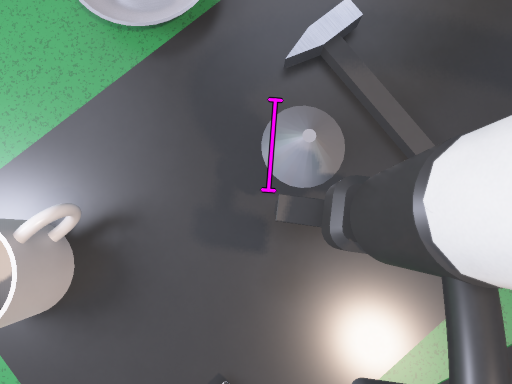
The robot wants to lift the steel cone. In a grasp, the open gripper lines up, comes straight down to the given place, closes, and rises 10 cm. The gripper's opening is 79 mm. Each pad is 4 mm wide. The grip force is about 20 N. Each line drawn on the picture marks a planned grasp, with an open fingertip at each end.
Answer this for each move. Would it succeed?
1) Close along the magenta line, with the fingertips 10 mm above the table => No.
